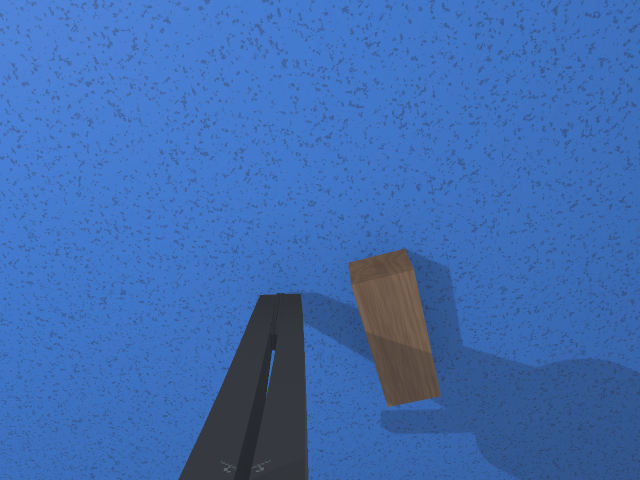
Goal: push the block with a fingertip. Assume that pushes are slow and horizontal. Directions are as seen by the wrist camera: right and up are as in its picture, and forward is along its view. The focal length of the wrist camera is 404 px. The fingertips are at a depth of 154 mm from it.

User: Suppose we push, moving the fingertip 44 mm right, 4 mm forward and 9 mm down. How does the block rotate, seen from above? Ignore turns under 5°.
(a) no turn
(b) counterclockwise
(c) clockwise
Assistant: c
